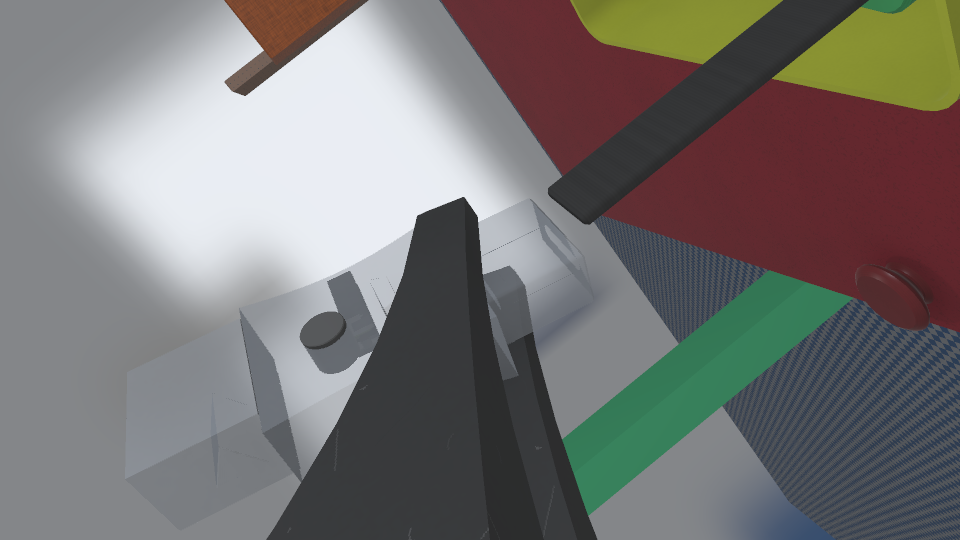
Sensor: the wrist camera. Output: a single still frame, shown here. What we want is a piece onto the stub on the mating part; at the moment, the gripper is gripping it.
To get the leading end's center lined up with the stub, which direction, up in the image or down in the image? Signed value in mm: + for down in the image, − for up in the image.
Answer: -3.3
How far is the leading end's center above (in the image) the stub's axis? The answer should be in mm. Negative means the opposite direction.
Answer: -3.3
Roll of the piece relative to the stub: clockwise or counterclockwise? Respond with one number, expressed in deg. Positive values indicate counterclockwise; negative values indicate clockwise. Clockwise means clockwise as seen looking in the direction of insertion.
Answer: 0.7
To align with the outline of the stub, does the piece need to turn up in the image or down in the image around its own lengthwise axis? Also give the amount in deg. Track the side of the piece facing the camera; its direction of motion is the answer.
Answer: Down, 0.7°
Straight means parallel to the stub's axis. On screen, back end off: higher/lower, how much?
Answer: Higher, 12.4°
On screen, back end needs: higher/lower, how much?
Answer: Lower, 12.4°
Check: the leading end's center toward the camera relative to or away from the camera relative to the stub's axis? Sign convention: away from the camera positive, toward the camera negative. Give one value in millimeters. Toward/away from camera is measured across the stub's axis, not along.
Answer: 2.0
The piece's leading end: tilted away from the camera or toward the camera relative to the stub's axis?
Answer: Away
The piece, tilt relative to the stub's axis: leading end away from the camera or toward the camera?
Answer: Away
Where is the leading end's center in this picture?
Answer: (561, 246)
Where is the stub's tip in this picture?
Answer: (565, 208)
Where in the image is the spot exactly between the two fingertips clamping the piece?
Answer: (473, 246)
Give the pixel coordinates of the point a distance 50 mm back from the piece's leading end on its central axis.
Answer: (164, 442)
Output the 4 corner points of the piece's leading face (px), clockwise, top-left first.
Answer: (529, 195), (585, 254), (596, 302), (542, 240)
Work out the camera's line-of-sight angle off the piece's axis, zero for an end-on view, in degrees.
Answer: 76.1°
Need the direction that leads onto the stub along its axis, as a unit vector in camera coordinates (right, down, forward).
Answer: [0.78, -0.62, 0.04]
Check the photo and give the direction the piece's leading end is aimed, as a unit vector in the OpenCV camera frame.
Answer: [0.89, -0.44, 0.11]
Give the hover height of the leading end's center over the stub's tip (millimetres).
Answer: 2.9 mm
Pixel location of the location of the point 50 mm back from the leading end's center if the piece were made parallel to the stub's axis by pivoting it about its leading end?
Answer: (227, 515)
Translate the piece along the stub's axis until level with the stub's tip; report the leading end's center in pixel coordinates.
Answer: (580, 231)
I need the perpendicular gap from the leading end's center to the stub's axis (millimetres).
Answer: 3.9 mm
